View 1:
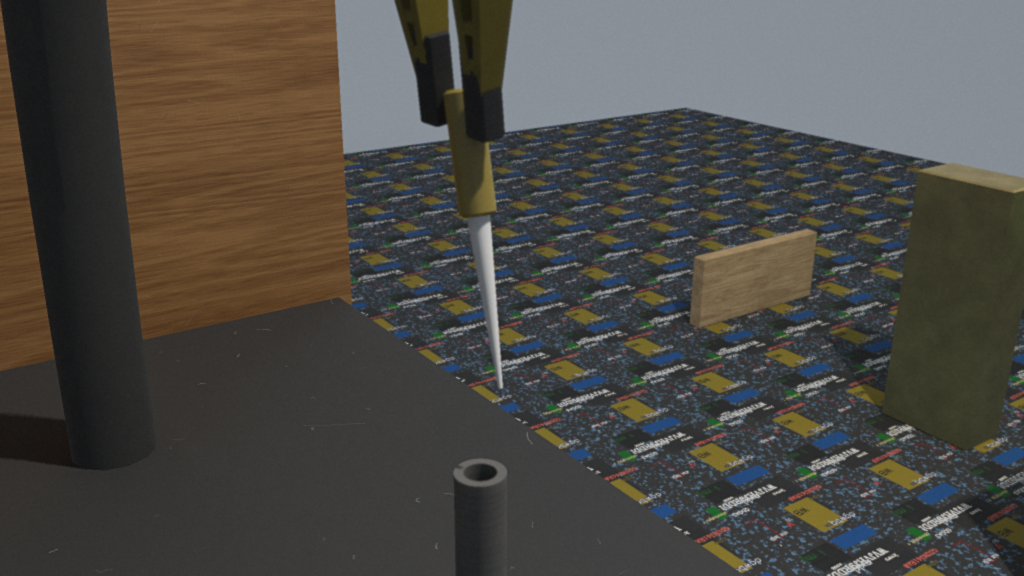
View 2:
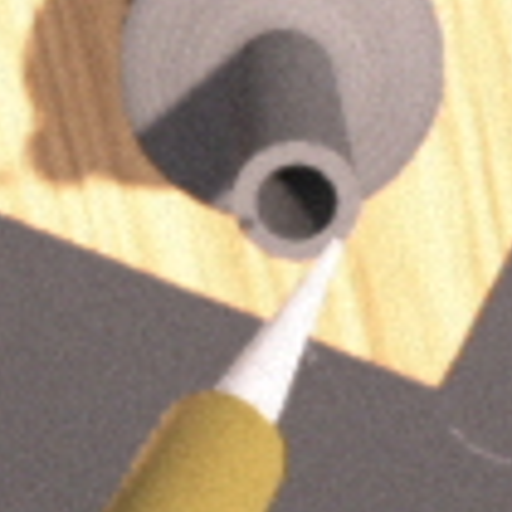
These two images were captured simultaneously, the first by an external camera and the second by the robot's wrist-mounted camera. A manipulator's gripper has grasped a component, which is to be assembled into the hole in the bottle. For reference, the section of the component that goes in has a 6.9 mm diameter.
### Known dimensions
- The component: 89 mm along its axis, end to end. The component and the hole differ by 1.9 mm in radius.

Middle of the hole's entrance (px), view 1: (480, 472)
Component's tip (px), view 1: (500, 387)
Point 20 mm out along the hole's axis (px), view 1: (479, 414)
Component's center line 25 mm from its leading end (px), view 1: (489, 306)
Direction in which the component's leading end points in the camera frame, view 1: [0.12, 0.98, 0.14]
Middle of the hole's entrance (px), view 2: (296, 202)
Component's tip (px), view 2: (333, 245)
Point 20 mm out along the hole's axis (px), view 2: (303, 263)
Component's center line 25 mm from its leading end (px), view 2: (288, 327)
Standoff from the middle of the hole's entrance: 28.2 mm
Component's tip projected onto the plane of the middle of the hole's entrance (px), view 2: (319, 160)
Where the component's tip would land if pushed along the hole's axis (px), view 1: (500, 469)
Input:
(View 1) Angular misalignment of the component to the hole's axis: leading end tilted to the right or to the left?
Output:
Right
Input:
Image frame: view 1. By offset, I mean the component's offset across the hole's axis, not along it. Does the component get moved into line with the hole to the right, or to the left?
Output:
left
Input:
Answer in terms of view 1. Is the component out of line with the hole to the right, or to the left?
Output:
right
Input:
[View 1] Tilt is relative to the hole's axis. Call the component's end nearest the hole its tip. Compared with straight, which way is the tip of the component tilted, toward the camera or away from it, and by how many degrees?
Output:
Toward the camera, 12°
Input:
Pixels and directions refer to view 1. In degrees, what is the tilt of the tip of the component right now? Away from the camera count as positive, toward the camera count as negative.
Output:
-12°
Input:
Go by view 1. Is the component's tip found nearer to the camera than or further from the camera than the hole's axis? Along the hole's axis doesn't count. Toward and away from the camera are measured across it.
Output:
Further
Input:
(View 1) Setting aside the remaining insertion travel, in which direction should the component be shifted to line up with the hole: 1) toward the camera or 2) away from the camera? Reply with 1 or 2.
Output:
1
